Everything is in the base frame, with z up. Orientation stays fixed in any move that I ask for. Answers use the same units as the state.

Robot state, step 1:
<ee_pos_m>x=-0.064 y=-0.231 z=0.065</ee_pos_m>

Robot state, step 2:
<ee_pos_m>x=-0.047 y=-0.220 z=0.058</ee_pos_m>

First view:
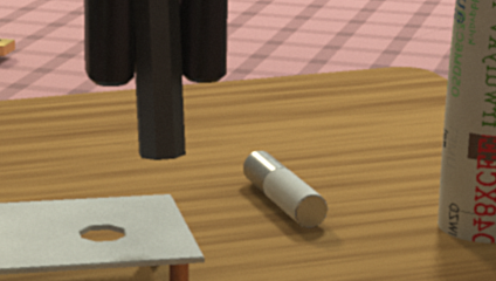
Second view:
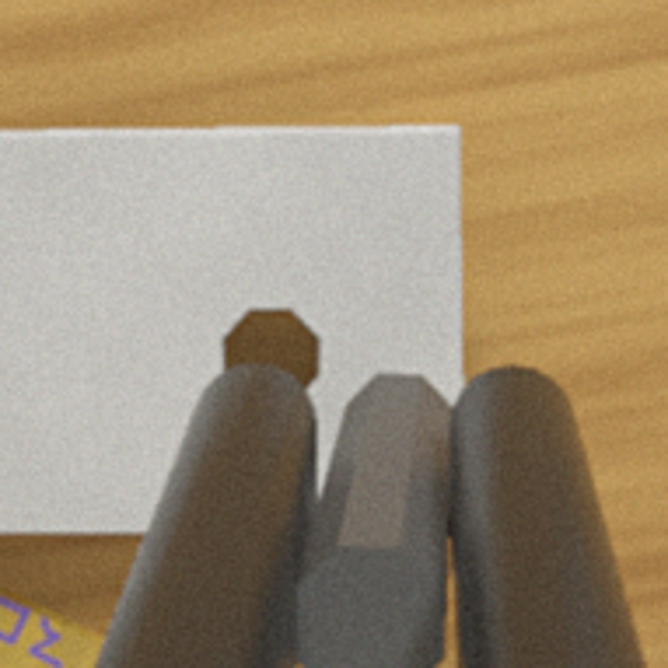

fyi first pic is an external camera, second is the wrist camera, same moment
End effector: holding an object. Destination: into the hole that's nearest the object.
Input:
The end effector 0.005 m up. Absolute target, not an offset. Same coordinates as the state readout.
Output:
x=-0.047 y=-0.220 z=0.063
